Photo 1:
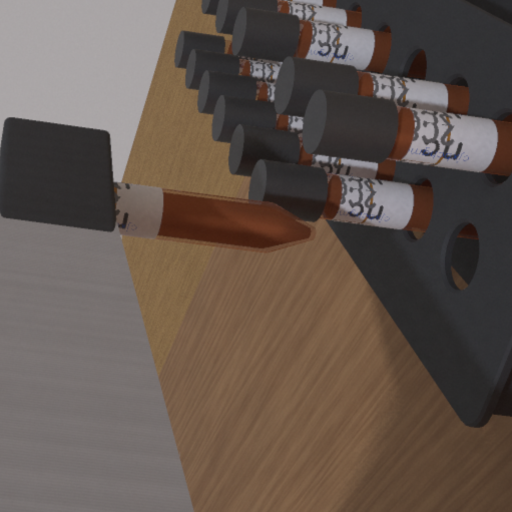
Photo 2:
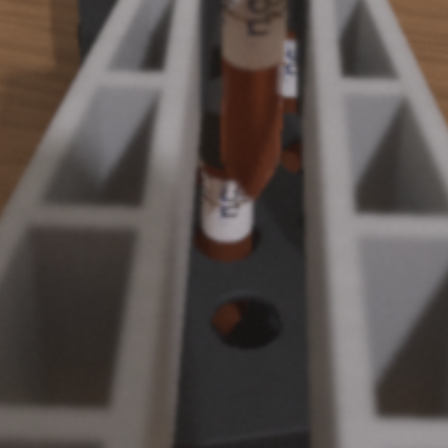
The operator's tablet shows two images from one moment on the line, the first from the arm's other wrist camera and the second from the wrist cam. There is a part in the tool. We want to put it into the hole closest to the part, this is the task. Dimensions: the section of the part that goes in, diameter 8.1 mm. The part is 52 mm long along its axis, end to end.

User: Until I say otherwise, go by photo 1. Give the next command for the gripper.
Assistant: It's lined up and straight, so slide it straight in.
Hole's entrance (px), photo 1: [459, 255]
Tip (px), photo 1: [313, 233]
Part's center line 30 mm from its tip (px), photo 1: [129, 209]
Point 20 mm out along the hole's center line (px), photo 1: [338, 239]
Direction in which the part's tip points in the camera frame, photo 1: [0.99, 0.12, 0.08]
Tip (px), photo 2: [249, 197]
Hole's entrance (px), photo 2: [246, 319]
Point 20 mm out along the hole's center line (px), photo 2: [249, 222]
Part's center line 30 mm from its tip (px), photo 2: [254, 22]
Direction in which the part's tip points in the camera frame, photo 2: [-0.02, 0.85, 0.53]
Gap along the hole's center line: 23.8 mm
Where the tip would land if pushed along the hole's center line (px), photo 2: [245, 314]
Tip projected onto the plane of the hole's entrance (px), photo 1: [456, 252]
